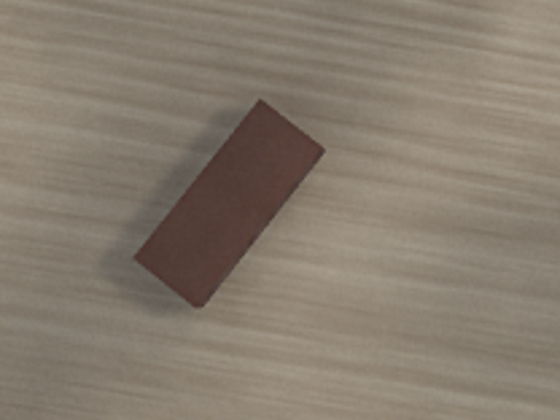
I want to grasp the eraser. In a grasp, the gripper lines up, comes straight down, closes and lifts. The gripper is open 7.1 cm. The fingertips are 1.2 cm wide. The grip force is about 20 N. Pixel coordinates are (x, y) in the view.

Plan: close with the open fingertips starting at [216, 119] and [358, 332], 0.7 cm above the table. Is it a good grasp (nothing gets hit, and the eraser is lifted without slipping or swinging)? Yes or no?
Yes
